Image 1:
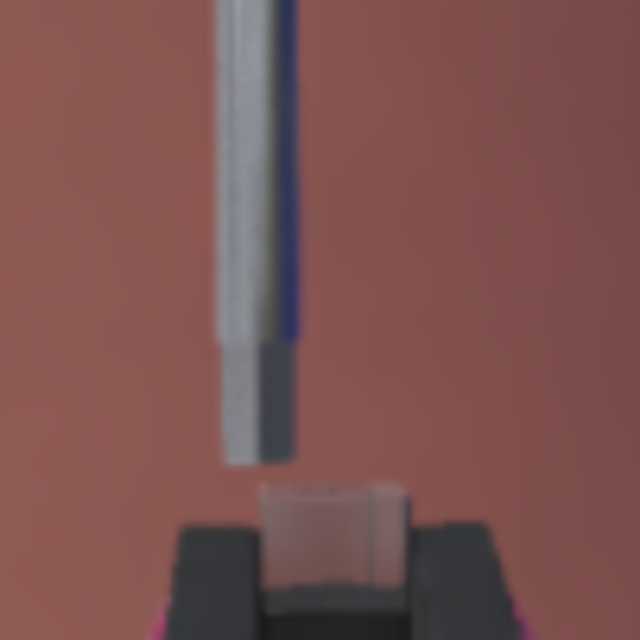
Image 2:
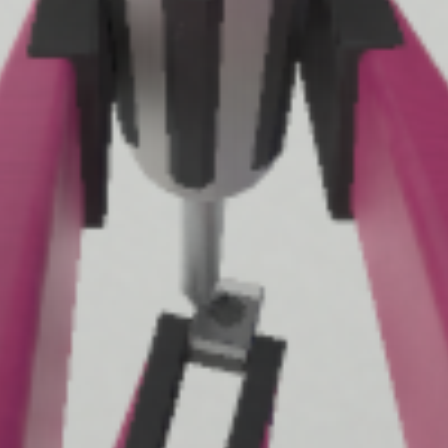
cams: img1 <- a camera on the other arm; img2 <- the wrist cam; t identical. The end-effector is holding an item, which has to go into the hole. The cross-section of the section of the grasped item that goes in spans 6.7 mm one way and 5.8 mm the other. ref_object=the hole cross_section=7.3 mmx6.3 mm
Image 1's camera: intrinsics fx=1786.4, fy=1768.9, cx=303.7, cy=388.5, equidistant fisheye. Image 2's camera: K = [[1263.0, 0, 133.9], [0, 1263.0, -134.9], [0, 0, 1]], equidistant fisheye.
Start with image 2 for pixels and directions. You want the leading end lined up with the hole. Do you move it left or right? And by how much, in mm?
right, 5.4 mm
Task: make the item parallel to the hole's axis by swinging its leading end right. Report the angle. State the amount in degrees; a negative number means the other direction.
0.0
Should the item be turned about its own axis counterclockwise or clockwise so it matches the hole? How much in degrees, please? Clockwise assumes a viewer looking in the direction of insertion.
Hard to tell from this view: probably between 17.0 deg clockwise and 14.0 deg counterclockwise. I'd look again from closer, or from another side.
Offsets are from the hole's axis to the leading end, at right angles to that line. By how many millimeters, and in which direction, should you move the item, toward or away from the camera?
3.0 mm toward the camera
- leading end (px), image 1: [261, 462]
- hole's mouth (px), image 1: [333, 489]
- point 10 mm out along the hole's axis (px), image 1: [332, 366]
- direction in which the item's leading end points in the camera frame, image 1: [0.01, 1.00, 0.05]
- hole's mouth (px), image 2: [227, 310]
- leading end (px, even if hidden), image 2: [200, 290]
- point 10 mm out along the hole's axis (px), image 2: [228, 296]
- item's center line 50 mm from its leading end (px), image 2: [203, 200]
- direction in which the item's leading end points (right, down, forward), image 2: [0.04, 0.58, 0.82]
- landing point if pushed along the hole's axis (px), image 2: [199, 293]
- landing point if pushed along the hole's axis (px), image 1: [261, 487]
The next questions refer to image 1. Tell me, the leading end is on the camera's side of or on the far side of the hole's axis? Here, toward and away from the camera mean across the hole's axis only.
far side
